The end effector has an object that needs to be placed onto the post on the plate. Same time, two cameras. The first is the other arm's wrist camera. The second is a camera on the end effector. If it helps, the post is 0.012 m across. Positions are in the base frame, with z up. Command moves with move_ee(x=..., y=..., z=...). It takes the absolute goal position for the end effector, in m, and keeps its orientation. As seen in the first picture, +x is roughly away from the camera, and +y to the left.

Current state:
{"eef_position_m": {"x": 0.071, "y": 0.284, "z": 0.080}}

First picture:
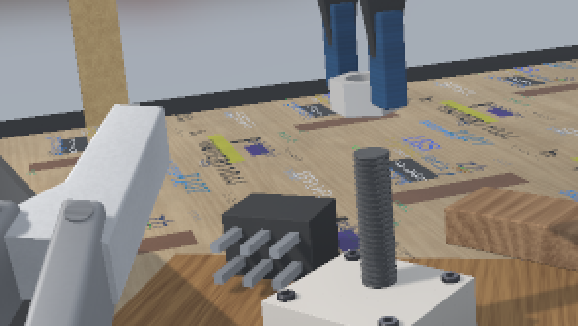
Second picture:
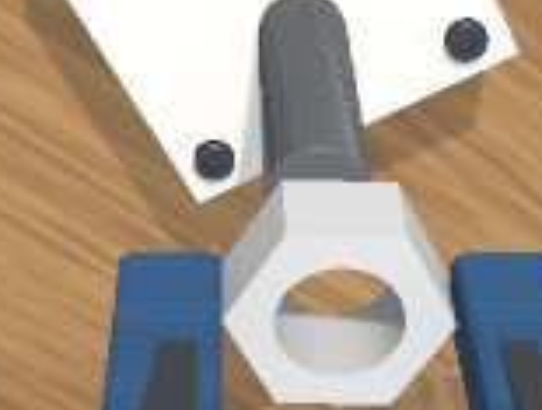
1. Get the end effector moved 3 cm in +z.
move_ee(x=0.071, y=0.284, z=0.110)
